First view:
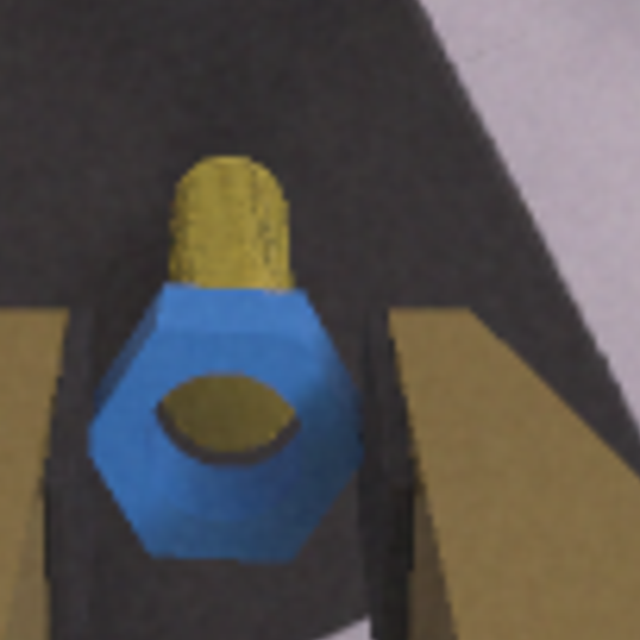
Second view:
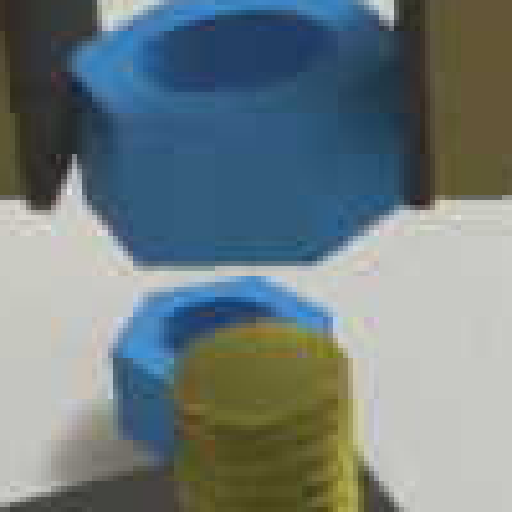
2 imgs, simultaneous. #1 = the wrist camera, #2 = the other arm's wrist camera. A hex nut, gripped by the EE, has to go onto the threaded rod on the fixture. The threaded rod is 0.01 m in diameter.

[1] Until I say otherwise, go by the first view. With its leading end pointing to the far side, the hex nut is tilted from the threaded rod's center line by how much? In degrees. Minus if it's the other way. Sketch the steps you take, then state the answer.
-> Leading end at (229, 398)
10 mm back along its center line: (223, 457)
If it were straight, that would be at (230, 463)
The difference has a component of 5.9 px to the near side
At about 14.0 px/mm, that's 5.9 / 14.0 = 0.4 mm
Its rear end leans asin(0.4 / 10) = 2° that way, so its leading end points to the far side
So: +2
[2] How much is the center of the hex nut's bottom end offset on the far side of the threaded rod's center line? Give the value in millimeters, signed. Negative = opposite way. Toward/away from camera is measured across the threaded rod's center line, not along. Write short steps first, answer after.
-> The first view: leading end at (229, 398), threaded rod at (230, 393)
The second view: leading end at (253, 199), threaded rod at (258, 364)
Let g be the gap along the axis, d the offset away from the first view's camera, and s the offset to the right in the first view
s ≈ -0.1 mm
In the first view it looks 0.3 mm out along the axis: 0.42 g + 0.91 d = 0.3
In the second view it looks 8.7 mm out along the axis: 0.85 g - 0.52 d - 0.08 s = 8.7
Solving: g = 8.1 mm, d = -3.4 mm
So: -3.4
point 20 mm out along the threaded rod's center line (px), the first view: (232, 523)
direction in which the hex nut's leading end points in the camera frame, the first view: [0.05, -0.31, 0.95]
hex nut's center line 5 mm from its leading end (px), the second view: (243, 112)
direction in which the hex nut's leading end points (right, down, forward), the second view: [0.12, 0.86, 0.49]
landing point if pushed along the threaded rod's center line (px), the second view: (264, 331)
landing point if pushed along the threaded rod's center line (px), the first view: (229, 350)
